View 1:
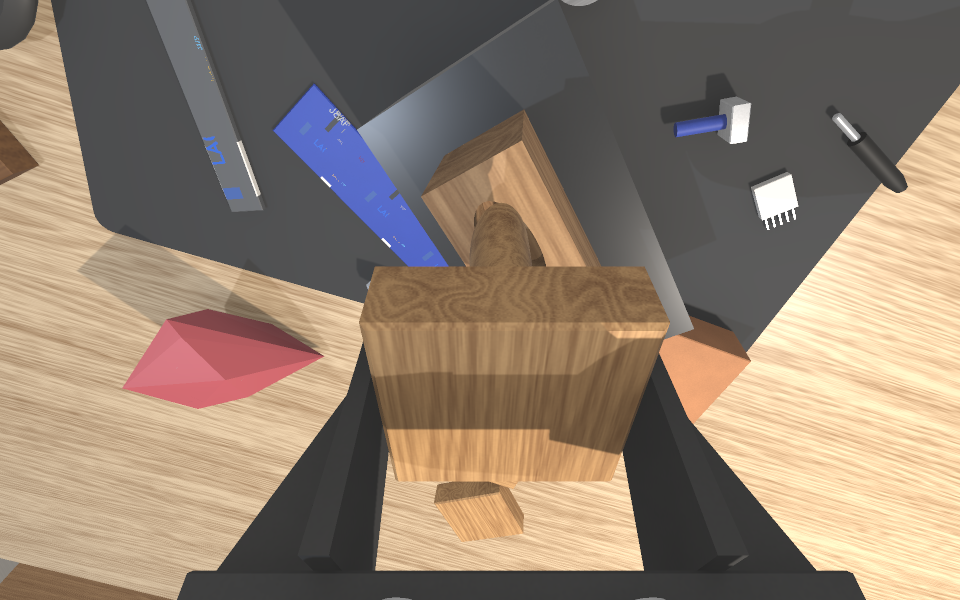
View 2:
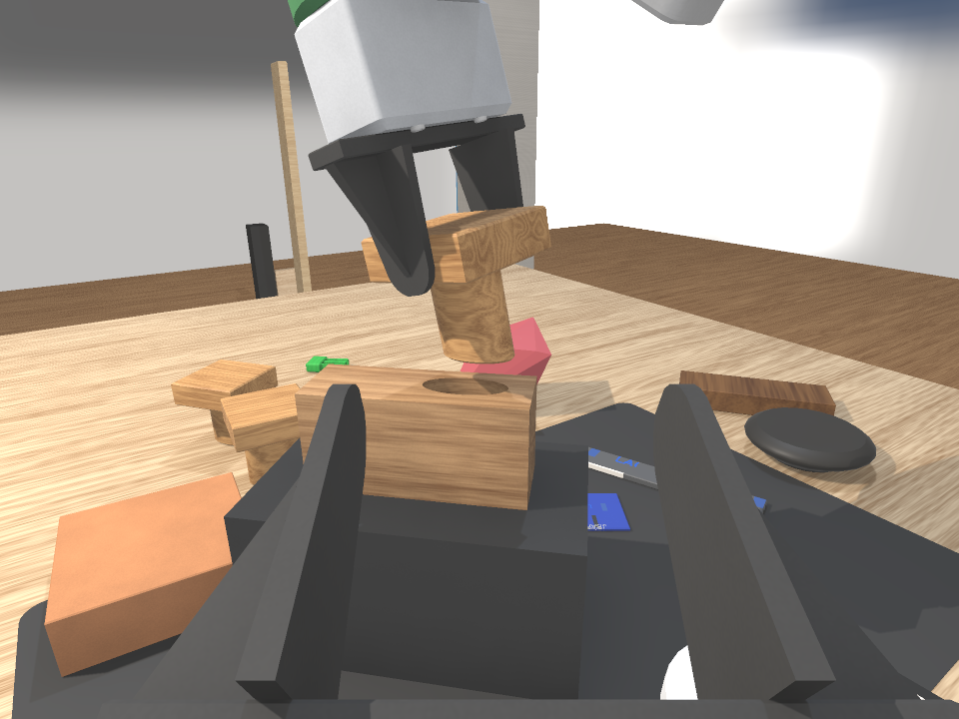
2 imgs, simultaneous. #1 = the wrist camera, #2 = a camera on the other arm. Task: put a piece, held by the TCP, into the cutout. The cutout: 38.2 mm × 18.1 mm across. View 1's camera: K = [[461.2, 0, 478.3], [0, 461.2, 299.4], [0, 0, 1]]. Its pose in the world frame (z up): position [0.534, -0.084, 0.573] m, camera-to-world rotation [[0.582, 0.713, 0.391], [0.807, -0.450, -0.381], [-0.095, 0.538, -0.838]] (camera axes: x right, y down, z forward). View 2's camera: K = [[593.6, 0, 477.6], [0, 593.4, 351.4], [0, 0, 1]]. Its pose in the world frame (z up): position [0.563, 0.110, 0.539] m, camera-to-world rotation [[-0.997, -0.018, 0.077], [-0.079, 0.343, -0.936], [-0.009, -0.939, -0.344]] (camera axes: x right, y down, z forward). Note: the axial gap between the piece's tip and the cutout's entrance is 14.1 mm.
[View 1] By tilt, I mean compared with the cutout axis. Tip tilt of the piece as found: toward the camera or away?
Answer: As found, the tip is tilted 8° toward the camera.

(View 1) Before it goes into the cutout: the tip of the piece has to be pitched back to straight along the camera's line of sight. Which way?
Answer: Away from the lens

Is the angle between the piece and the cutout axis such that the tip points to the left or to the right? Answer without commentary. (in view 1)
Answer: Left

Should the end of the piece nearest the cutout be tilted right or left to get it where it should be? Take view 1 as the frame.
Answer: right

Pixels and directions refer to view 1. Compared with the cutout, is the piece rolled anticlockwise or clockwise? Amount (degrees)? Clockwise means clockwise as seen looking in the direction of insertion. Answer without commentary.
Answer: 31° clockwise

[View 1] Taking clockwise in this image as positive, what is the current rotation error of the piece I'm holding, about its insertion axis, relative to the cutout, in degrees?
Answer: +31°

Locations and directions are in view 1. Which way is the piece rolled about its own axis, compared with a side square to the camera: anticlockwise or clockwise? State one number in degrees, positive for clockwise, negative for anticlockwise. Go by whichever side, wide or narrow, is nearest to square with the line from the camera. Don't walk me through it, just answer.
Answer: 4

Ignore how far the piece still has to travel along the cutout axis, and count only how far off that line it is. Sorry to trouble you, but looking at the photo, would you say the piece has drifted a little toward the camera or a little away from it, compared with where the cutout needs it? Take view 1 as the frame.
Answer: toward

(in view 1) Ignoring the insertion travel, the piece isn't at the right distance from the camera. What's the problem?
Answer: It's too close to the camera.

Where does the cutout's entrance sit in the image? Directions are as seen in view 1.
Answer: [511, 251]

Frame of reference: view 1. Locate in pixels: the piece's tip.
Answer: [499, 257]

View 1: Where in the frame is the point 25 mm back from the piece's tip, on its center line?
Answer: [502, 313]

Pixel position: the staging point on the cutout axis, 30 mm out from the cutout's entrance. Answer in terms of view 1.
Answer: [507, 300]

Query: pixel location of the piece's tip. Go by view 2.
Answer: [478, 356]

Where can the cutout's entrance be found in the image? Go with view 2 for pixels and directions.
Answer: [465, 386]

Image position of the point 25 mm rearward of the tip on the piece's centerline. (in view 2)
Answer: [467, 300]

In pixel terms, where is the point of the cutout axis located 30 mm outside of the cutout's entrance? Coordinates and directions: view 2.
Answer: [463, 320]

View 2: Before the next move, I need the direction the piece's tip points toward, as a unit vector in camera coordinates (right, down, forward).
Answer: [0.18, 0.93, 0.32]

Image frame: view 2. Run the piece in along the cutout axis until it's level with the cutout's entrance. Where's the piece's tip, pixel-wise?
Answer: [478, 386]

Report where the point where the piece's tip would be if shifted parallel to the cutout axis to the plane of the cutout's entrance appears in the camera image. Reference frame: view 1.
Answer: [501, 237]

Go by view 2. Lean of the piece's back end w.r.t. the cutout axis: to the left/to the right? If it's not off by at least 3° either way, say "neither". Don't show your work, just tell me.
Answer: Left

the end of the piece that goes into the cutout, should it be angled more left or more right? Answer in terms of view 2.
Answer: left
